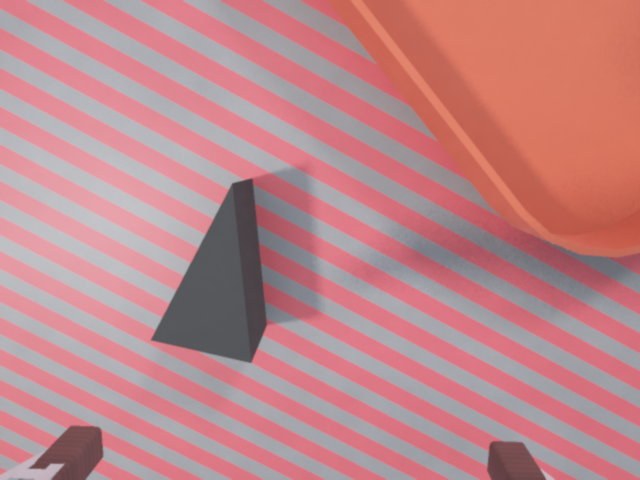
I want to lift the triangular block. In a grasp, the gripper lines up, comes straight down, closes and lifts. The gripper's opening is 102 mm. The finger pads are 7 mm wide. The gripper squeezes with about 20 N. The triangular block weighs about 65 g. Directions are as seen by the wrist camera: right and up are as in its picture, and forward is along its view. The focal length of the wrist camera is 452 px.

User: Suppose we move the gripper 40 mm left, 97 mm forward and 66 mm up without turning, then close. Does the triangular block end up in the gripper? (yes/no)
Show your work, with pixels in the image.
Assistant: Open fingertips: [116, 216] and [327, 220]
Their height above the table: 11 mm
Way in: clear.
The fingers overlap it by 33 mm from their tips.
Width at the pads: 13 mm
Once gripped, the pads press on it about 15° from head-on.
Weight: about 65 g
Center of mass: [223, 283], 30 mm horizontally from the middle of where it's gripped
The pads can hold that.
Answer: yes

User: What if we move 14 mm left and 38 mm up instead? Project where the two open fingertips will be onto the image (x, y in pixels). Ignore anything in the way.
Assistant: [51, 302] and [434, 312]
